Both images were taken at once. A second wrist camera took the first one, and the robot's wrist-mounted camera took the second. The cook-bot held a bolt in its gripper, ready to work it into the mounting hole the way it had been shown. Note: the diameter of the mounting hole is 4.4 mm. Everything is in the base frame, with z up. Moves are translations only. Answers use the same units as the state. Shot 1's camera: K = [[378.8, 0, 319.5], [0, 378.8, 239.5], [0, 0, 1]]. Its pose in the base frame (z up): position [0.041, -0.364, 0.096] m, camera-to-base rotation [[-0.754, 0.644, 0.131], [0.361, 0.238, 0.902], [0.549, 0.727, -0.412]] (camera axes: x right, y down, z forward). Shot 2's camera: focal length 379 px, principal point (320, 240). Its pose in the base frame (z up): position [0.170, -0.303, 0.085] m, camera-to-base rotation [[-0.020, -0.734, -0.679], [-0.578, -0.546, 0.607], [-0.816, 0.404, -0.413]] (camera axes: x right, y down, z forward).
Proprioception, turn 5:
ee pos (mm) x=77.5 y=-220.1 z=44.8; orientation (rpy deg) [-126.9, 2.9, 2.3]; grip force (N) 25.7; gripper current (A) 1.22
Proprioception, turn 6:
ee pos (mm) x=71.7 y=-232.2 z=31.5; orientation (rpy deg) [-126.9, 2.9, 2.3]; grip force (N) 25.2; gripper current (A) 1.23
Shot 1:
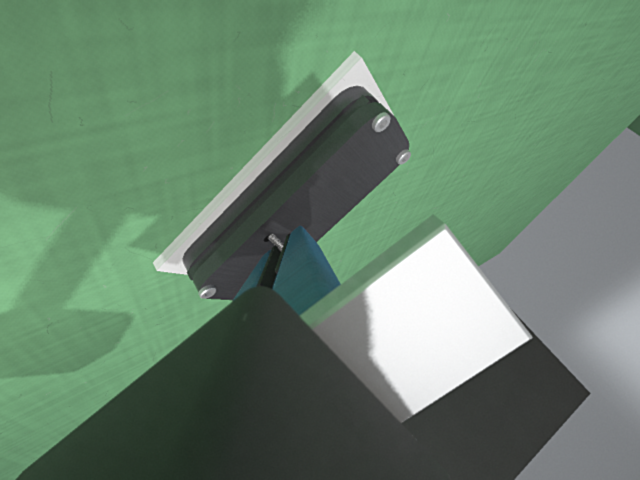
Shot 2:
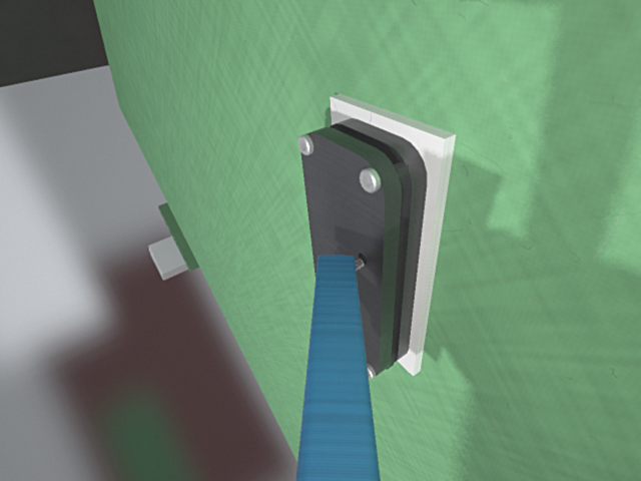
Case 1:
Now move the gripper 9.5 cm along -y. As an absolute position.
x=71.7 y=-327.2 z=31.5
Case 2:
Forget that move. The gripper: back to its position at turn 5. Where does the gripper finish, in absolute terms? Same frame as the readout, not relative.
x=77.5 y=-220.1 z=44.8
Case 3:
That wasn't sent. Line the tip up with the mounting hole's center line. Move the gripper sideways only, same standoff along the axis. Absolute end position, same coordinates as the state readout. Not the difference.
x=73.1 y=-232.1 z=31.5
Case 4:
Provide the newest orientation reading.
[-126.9, 2.9, 2.3]
